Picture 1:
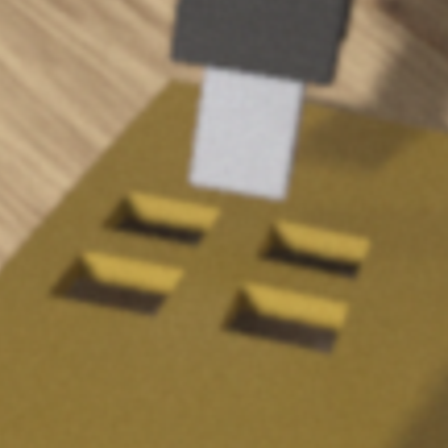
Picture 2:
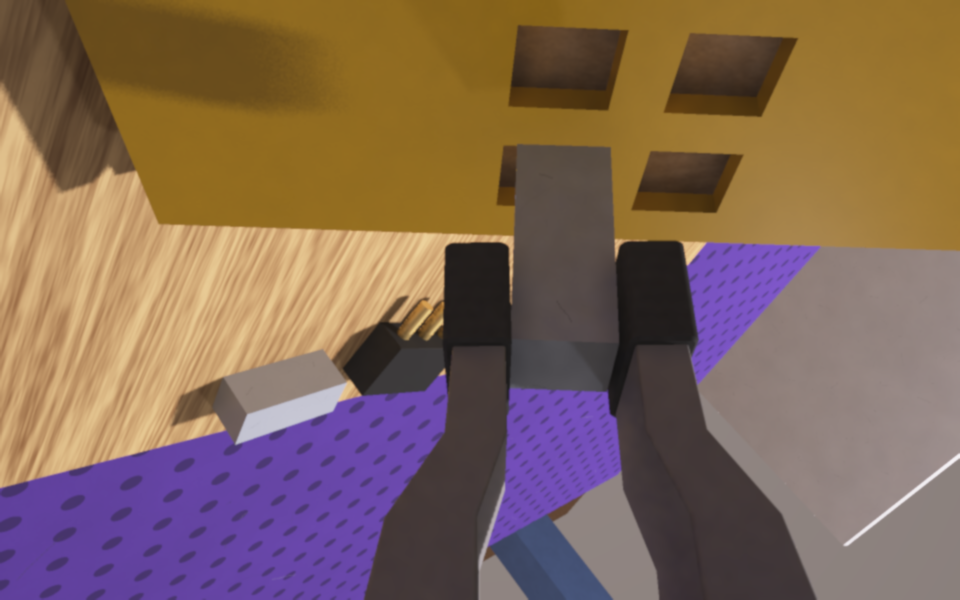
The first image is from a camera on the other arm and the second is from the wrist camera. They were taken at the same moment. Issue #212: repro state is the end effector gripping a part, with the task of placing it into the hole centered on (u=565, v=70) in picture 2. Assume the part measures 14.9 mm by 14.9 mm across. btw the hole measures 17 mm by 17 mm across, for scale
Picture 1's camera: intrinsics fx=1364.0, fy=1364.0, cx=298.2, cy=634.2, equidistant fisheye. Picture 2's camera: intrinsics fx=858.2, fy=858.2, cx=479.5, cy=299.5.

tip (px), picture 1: (242, 176)
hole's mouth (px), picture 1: (313, 249)
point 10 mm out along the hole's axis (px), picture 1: (323, 195)
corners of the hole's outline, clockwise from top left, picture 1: (273, 220), (369, 240), (356, 280), (253, 258)
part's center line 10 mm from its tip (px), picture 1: (251, 119)
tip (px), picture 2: (560, 176)
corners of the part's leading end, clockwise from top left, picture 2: (517, 144), (610, 146), (600, 206), (514, 203)
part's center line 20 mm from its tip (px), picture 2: (560, 275)
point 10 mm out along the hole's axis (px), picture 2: (569, 115)
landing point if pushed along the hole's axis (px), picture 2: (557, 129)
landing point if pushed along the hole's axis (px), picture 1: (234, 234)

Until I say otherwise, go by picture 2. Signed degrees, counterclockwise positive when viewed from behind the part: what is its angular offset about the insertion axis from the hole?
+4.0

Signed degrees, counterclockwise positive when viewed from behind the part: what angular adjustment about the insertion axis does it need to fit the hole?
-4.0

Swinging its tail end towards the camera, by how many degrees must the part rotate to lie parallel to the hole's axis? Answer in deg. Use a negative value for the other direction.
-0.5

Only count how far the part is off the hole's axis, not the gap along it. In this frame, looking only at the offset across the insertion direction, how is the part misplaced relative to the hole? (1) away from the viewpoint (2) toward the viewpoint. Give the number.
1

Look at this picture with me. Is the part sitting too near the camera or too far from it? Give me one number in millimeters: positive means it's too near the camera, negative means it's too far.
-13.3 mm

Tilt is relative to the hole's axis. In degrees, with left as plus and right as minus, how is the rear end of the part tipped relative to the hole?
+3.0°

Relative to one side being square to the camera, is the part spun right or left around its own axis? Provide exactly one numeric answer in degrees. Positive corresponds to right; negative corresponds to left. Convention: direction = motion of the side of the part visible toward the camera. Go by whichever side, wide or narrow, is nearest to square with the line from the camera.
+4.0

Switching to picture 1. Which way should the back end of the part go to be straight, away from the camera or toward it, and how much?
Toward the camera, 3.1 degrees.

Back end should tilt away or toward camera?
toward
